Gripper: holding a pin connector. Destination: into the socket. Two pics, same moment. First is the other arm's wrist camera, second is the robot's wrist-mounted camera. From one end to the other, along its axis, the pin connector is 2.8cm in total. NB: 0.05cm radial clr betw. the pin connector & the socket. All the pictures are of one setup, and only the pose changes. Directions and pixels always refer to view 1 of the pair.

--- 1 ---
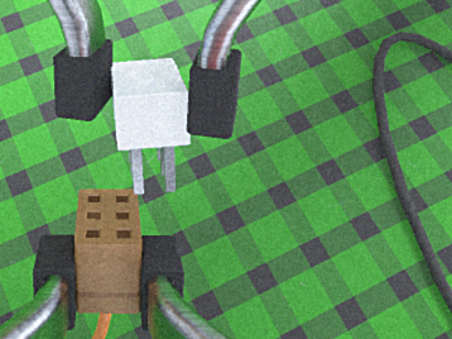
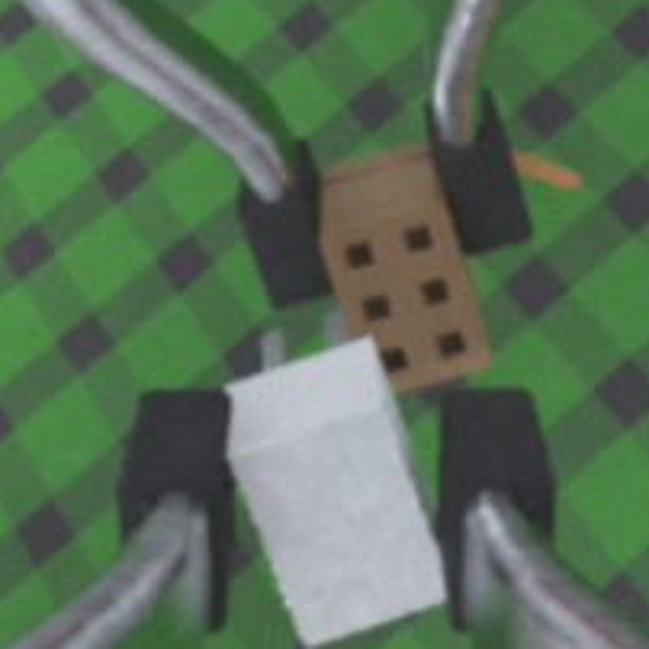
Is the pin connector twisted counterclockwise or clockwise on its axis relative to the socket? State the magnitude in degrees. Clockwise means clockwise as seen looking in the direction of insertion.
Counterclockwise, 2°
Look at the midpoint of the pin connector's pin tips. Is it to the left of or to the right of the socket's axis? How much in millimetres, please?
Right, 11.4 mm
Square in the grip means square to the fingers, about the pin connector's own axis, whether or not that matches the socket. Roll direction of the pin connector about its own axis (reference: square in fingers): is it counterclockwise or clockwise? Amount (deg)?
Counterclockwise, 19°

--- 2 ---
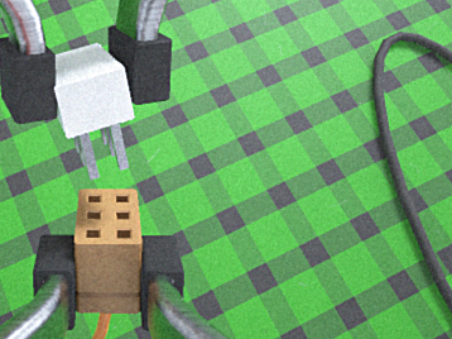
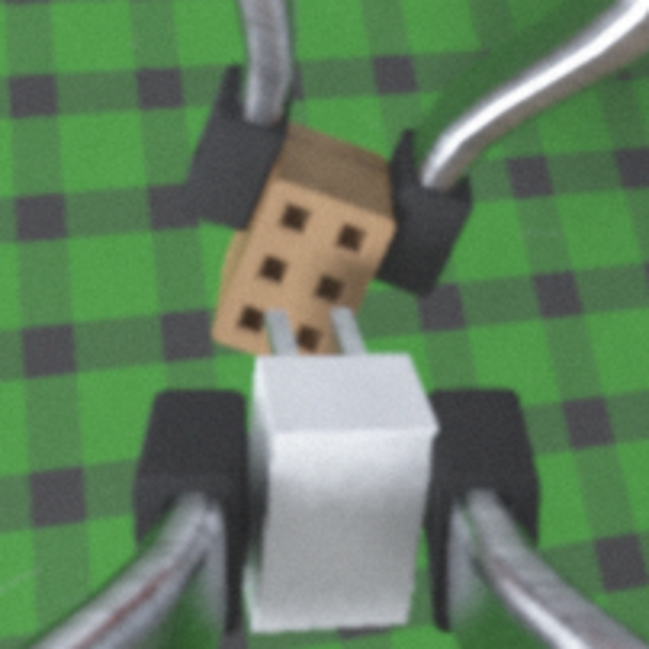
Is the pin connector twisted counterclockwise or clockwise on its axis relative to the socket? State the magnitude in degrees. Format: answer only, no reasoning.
Counterclockwise, 15°
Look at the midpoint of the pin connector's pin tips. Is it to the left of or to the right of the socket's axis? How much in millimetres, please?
Left, 1.8 mm
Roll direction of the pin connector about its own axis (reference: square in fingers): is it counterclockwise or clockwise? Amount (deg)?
Clockwise, 7°

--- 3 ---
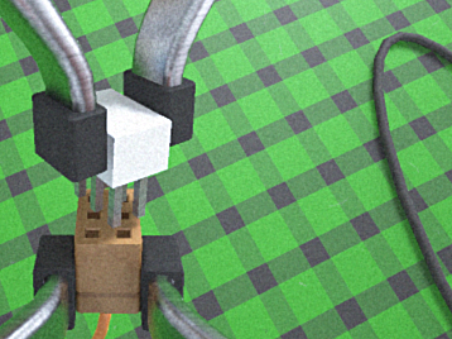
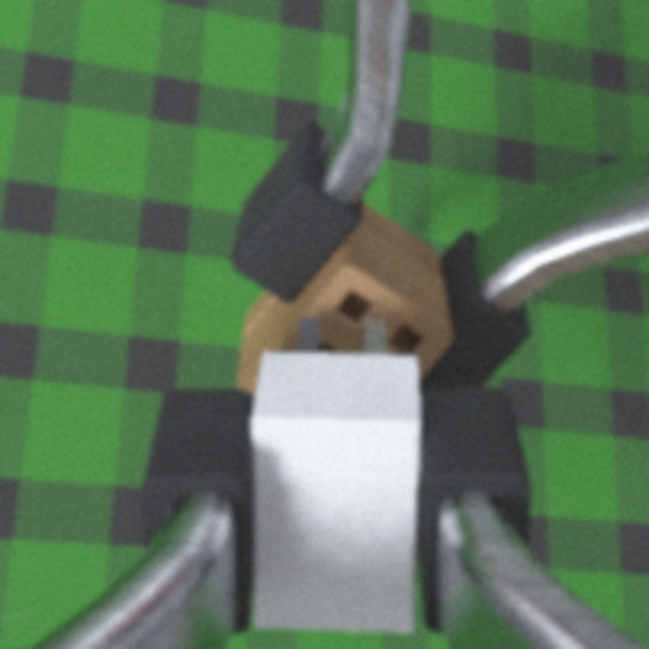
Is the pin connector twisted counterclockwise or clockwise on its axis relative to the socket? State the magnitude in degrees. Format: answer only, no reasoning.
Counterclockwise, 35°
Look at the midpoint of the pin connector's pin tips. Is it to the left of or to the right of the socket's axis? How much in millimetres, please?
Right, 0.1 mm
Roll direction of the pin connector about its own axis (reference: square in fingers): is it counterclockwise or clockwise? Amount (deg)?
Clockwise, 1°
